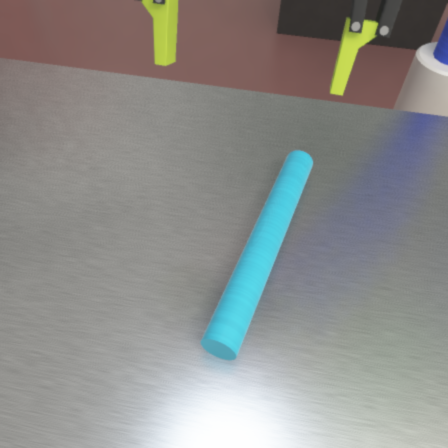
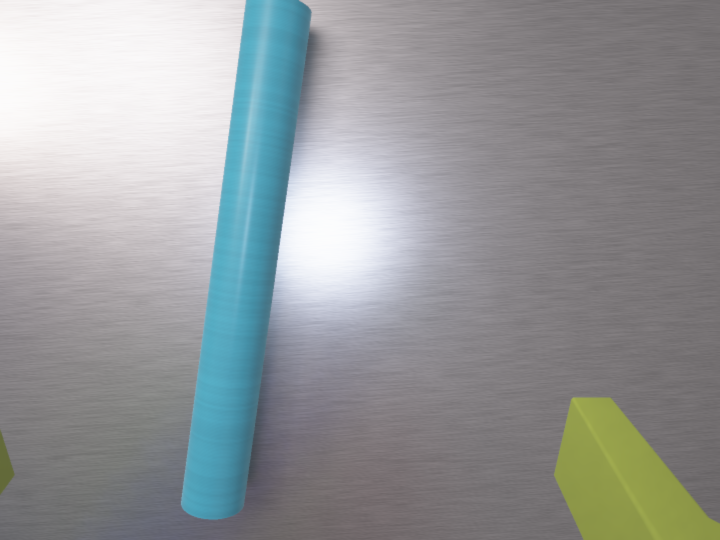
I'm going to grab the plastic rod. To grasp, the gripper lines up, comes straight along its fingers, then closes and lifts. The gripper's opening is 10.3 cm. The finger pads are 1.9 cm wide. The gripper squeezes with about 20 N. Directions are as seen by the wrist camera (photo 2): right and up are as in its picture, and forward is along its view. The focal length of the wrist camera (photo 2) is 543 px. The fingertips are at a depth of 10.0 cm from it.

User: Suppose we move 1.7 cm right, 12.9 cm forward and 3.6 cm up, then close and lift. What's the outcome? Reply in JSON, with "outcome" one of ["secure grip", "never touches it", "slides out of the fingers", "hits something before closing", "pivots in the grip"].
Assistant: {"outcome": "hits something before closing"}
